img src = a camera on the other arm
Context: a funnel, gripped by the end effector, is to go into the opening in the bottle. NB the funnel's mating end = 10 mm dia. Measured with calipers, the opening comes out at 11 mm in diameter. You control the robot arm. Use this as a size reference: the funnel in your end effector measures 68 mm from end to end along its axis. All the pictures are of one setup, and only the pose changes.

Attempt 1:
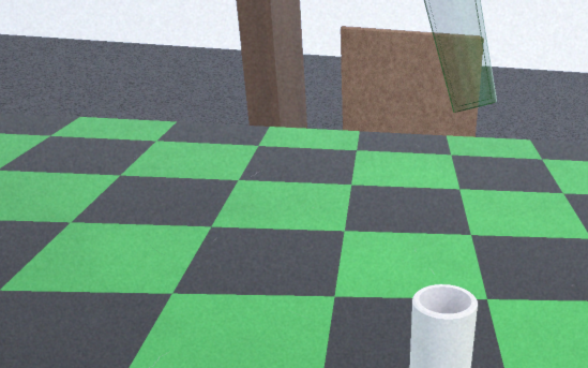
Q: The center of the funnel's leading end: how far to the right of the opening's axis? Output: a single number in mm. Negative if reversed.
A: 2.7
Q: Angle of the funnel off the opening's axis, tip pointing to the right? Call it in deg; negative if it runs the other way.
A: 17.8
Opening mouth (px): [445, 299]

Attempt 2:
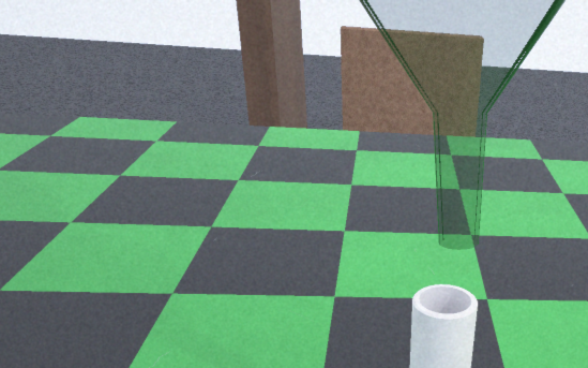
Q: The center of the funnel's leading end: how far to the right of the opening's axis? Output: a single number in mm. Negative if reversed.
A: 1.8
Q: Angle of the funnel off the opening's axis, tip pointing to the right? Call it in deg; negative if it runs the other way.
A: 3.8
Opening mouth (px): [445, 299]

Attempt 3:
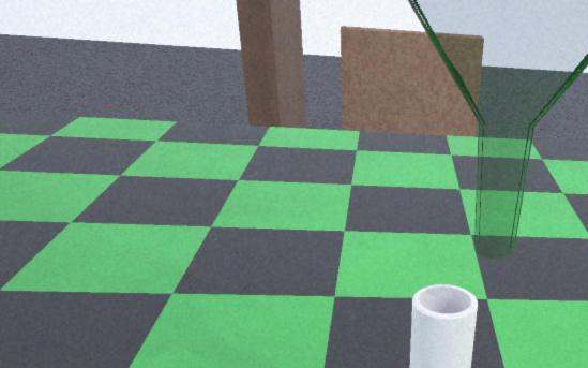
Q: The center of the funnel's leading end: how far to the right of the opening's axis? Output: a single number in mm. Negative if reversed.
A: 9.0
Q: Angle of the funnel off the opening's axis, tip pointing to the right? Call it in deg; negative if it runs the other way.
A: 1.1
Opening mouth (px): [445, 299]

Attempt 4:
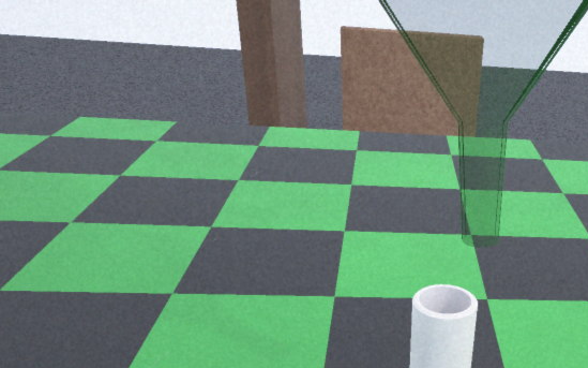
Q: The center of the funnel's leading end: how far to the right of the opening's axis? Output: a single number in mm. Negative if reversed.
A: 6.3
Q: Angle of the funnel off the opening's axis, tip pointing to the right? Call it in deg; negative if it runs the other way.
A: 4.3
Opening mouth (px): [445, 299]

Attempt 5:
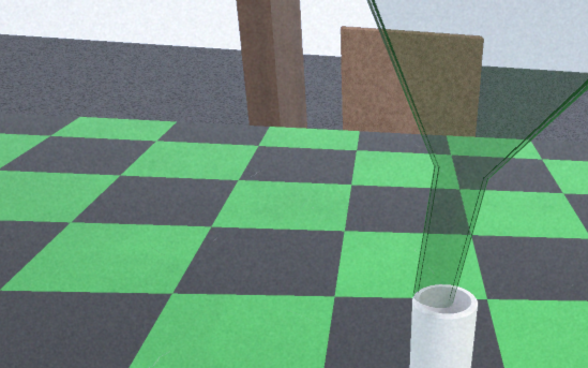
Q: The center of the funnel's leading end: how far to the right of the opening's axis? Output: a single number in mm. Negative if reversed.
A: -2.5
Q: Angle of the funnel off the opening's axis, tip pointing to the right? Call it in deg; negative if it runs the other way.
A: -8.4
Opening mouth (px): [445, 299]

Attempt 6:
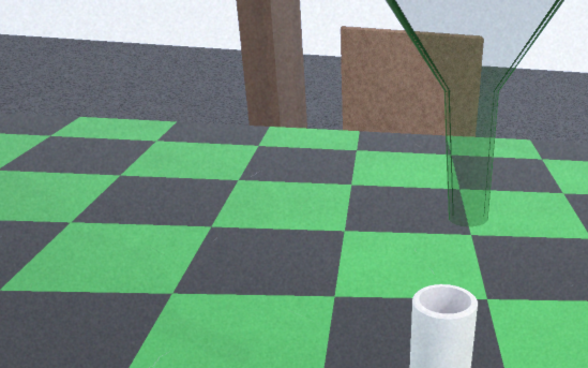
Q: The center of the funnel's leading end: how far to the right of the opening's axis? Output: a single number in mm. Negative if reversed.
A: 3.4
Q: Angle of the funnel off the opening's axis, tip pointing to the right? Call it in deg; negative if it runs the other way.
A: 3.5
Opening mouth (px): [445, 299]

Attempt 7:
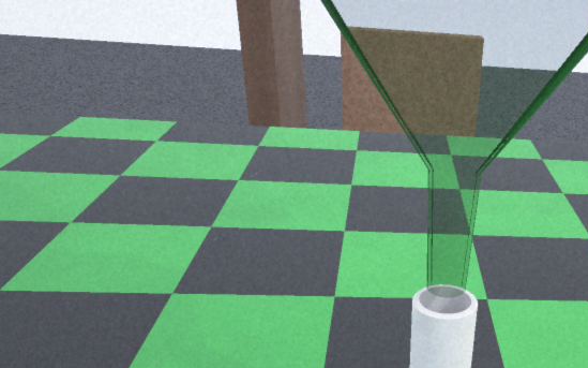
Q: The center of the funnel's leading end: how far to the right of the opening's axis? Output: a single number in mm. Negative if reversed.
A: 0.0
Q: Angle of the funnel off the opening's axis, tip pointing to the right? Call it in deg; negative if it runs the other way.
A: 0.0
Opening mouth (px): [445, 299]

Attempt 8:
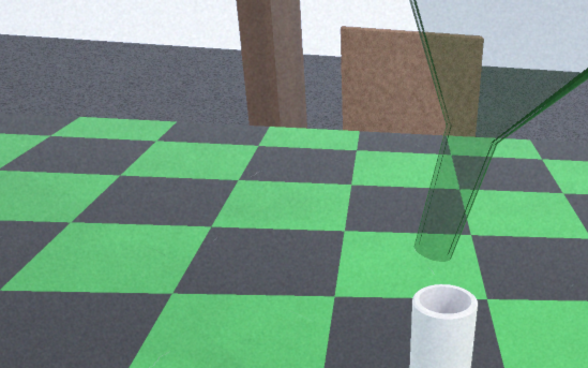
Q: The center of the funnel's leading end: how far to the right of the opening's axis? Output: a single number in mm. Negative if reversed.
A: -3.2
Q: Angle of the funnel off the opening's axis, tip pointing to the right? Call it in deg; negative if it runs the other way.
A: -13.7
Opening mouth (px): [445, 299]
